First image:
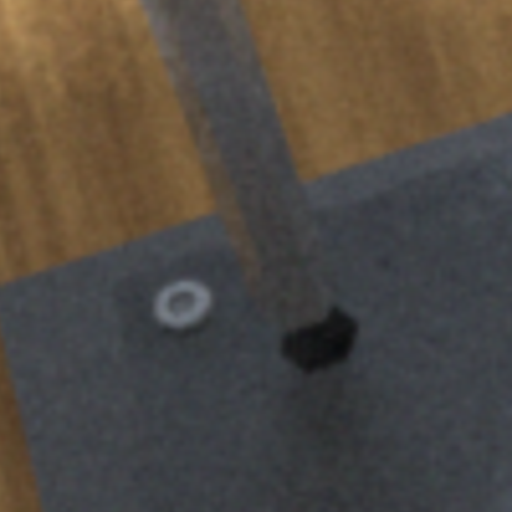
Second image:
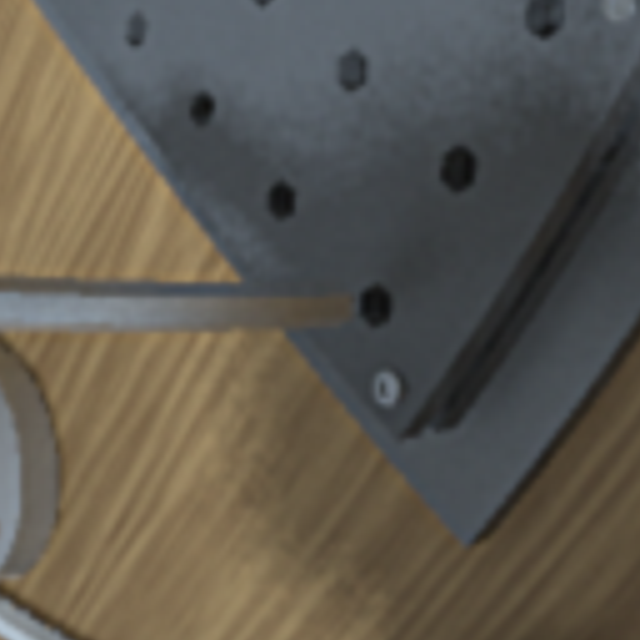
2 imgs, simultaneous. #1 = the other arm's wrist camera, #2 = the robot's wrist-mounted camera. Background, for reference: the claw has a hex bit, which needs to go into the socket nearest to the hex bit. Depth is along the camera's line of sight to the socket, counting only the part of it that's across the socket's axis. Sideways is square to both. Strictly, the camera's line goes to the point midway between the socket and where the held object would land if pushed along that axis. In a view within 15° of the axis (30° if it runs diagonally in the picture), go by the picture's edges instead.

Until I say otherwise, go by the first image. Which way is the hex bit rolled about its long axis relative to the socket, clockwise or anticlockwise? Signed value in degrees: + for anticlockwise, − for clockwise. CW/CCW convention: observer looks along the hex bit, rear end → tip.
2
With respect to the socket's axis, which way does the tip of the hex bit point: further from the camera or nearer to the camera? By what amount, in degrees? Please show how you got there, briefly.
If it were straight, the hex bit would be seen about 36° from end-on
It's seen about 39° from end-on
Its rear end leans 39 - 36 = 3° further from the camera, so its tip points nearer to the camera
So: nearer, 3°
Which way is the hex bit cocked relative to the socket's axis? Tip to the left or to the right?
left
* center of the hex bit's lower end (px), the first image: (298, 303)
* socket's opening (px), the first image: (318, 338)
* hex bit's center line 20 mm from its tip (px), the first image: (243, 149)
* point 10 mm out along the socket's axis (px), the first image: (281, 278)
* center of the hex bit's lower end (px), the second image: (342, 303)
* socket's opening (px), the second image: (375, 305)
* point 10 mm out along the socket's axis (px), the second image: (324, 310)
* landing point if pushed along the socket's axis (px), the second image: (377, 300)
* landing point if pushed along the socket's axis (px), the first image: (324, 344)
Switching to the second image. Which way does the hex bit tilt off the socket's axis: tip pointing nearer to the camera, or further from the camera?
nearer
